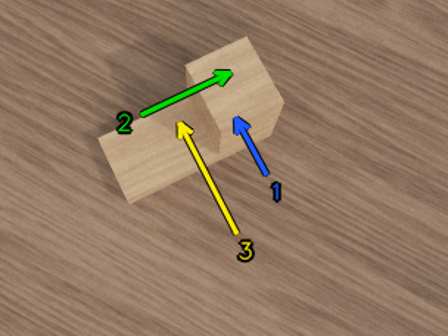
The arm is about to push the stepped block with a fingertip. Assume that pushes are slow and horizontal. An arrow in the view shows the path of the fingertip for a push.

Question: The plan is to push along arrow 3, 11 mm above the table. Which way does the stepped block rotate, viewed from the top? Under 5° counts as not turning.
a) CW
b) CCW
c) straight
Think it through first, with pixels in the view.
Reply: The push goes from (236, 232) to (180, 124).
In the view, it goes mostly up.
The center of mass is at (210, 116). Projected to the push's height, it's at (210, 123).
The push's line passes left of the center of mass.
Pushing up, left of the center of mass, turns it clockwise.
Answer: a
